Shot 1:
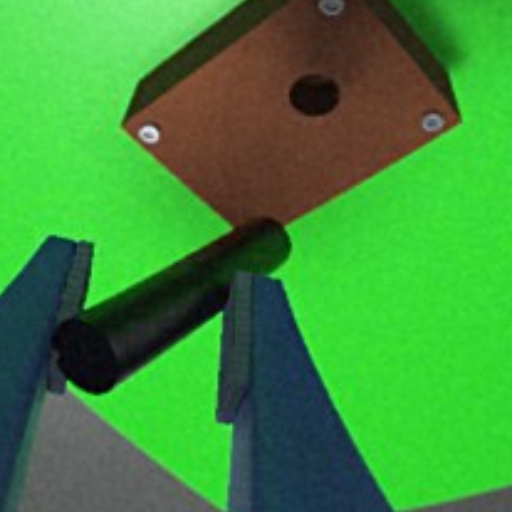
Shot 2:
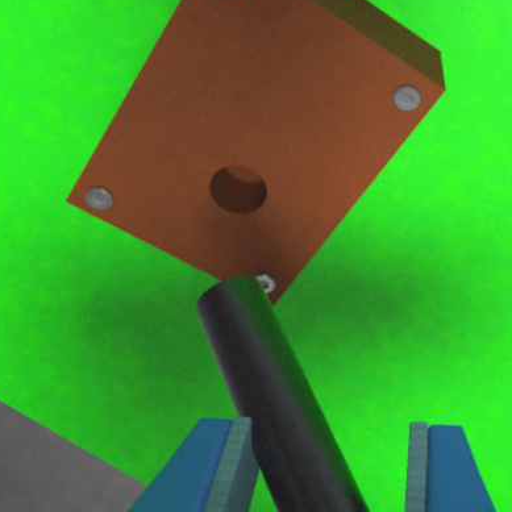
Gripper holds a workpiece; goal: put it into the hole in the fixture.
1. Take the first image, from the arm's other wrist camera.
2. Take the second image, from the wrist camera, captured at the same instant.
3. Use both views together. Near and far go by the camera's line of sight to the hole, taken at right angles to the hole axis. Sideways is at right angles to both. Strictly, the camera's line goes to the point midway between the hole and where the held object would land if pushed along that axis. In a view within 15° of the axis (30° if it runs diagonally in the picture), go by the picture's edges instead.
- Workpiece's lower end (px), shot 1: [265, 243]
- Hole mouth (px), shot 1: [314, 95]
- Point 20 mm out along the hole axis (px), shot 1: [313, 149]
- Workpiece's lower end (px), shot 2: [229, 298]
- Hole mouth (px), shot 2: [238, 190]
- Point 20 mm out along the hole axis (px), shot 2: [218, 245]
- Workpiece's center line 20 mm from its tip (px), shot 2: [278, 408]
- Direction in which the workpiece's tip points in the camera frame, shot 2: [-0.48, -0.69, 0.54]
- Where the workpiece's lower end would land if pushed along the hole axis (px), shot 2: [270, 163]
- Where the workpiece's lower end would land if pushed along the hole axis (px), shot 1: [277, 110]
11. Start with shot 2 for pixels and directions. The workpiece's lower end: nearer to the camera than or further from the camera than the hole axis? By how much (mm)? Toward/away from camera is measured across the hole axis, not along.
Nearer, 8 mm
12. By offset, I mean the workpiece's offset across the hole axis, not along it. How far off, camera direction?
8 mm too close to the camera.
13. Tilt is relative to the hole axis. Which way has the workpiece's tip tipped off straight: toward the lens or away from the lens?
Toward the lens, by 8°.
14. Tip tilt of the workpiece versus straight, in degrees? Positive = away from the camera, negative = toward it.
-8°
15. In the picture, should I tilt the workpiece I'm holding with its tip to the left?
No
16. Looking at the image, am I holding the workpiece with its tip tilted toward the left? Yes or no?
Yes
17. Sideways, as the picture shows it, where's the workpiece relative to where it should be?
Too far right
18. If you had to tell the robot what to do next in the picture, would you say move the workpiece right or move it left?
I'd say move it left.
